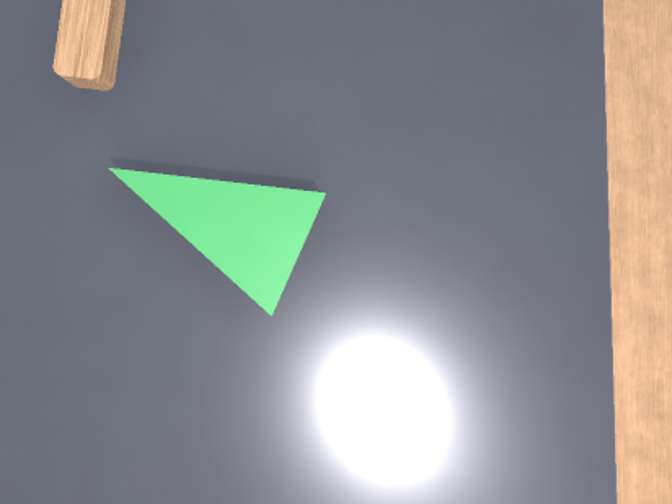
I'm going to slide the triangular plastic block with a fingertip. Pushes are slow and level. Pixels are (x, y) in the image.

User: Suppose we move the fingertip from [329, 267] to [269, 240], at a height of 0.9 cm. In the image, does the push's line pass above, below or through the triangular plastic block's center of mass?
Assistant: Through it

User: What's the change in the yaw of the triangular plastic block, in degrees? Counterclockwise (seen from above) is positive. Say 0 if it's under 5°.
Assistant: 0
